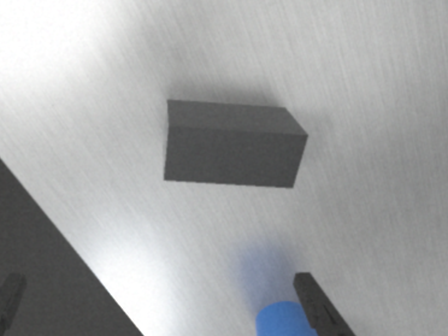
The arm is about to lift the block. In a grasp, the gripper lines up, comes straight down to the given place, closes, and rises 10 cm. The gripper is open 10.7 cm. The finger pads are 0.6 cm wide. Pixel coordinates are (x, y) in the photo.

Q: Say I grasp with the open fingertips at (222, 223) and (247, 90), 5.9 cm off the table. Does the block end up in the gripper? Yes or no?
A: No
